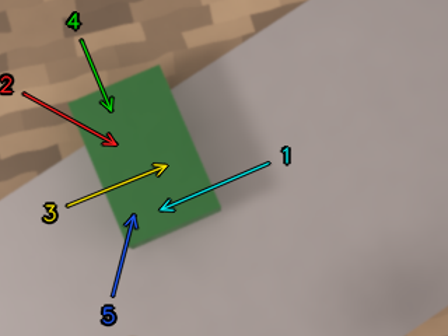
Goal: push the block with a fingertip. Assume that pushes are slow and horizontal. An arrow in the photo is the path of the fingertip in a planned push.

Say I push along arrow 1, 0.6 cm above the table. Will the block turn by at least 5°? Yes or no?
Yes

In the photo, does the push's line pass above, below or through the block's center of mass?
Below it

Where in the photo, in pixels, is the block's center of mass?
(145, 158)

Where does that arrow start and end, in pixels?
From (268, 163) to (161, 209)
